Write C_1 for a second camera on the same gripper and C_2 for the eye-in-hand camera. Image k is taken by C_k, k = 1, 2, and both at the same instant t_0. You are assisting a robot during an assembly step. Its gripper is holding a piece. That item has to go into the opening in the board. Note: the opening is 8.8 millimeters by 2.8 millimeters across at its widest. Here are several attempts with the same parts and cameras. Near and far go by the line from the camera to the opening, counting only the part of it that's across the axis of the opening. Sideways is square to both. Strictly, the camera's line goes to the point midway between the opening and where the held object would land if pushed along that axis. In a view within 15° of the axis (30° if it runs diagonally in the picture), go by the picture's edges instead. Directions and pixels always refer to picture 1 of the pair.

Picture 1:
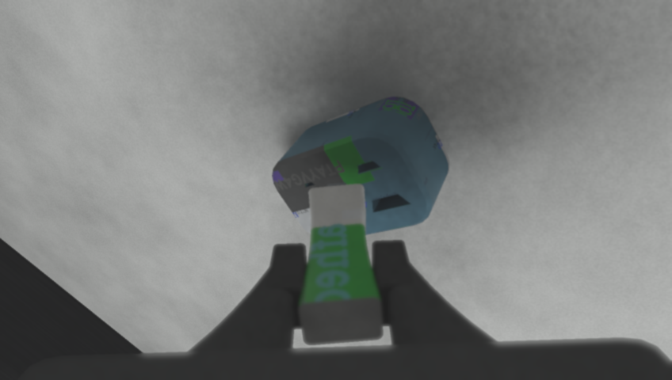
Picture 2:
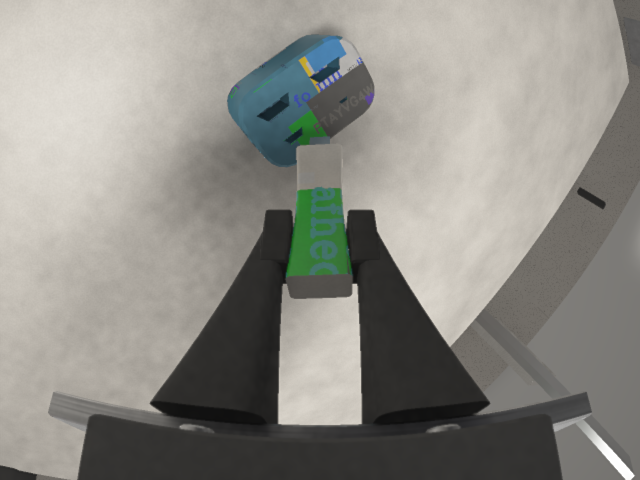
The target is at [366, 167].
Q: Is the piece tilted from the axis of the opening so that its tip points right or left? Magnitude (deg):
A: 14° left
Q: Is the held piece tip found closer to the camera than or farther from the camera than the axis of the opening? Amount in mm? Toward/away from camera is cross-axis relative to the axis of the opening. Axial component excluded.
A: 3.8 mm farther
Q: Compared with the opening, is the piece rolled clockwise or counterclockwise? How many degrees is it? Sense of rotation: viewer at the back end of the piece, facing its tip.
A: 25° clockwise
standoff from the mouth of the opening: 10.5 mm

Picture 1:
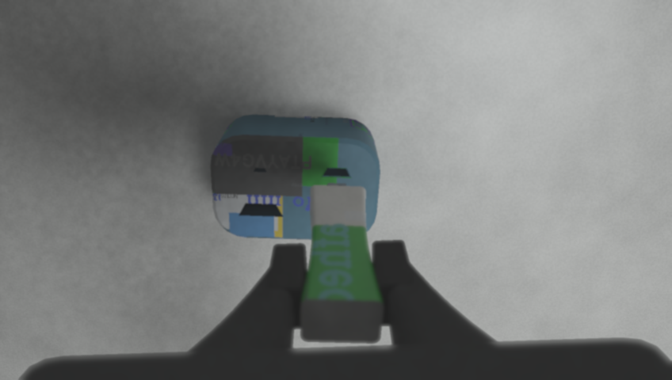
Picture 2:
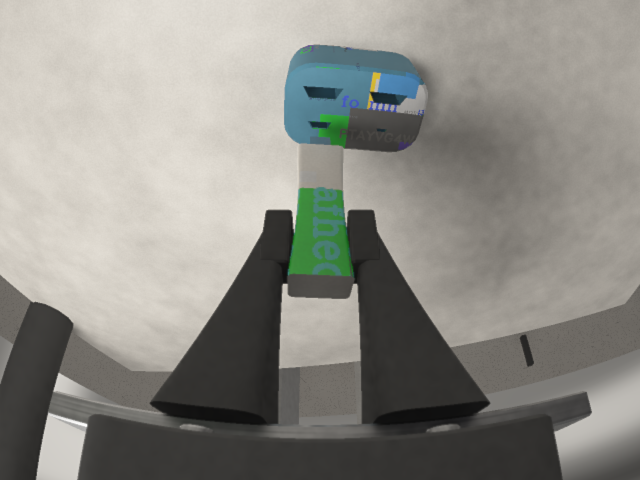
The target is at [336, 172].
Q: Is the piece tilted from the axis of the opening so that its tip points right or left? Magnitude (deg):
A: 0°
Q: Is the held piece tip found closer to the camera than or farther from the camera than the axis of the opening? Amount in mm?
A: 0.1 mm farther
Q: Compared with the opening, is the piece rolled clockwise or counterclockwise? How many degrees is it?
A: 0°
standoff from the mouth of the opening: 10.3 mm
